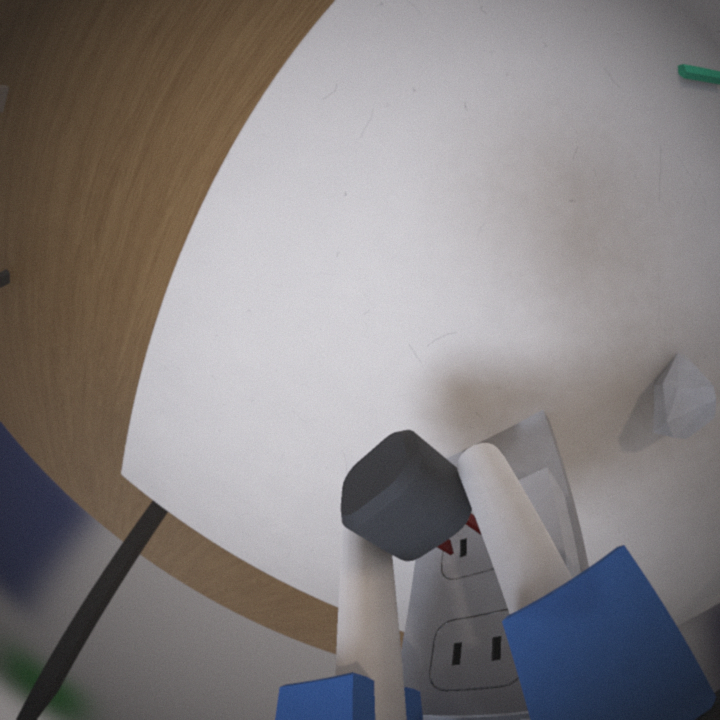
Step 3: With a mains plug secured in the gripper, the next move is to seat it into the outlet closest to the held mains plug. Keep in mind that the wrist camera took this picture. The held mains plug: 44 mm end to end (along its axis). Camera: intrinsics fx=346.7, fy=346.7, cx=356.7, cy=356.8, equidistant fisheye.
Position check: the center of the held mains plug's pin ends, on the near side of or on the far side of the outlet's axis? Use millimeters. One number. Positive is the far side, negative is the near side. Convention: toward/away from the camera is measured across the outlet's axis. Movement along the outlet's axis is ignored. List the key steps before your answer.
Leading end at (466, 538), outlet at (479, 542)
Gap along the axis ≈ 7.3 mm
Pushed straight in, it lands at (476, 546)
Its miss has a component of 0.5 px to the near side
Scale that way ≈ 2.1 px/mm
Offset = 0.5 / 2.1 = 0.2 mm
Answer: -0.2
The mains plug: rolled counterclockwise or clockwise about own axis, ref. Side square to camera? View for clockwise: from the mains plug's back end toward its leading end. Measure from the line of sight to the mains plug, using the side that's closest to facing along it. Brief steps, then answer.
Across its leading end, its midline runs from (449, 549) to (482, 526)
Square to the camera, that would run from (453, 555) to (478, 520)
So it's rolled about 28° clockwise
Answer: Clockwise
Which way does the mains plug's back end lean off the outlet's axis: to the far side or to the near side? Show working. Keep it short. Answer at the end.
If it were straight, the mains plug would be seen about 42° from end-on
It's seen about 46° from end-on
Its back end leans 46 - 42 = 4° to the far side, so its leading end points to the near side
Answer: Far side
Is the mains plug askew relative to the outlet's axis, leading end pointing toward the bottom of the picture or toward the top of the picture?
Up
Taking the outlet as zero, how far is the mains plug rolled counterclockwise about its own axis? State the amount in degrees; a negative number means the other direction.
16
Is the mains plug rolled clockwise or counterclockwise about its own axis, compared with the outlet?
Counterclockwise
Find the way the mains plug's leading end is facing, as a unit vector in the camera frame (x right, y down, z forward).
[0.74, 0.65, 0.20]
